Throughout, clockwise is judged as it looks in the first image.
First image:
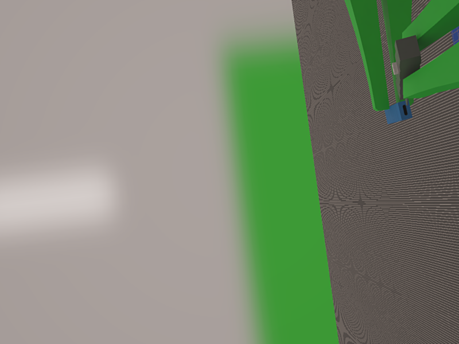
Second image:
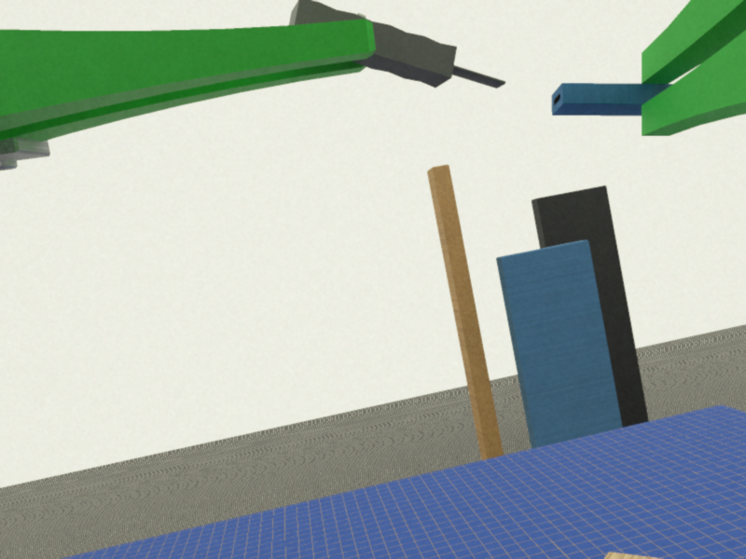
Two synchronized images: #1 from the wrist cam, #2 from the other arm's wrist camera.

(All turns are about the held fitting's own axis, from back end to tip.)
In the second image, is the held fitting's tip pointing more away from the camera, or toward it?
Away

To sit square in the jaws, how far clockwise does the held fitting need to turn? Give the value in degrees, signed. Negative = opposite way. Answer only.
10
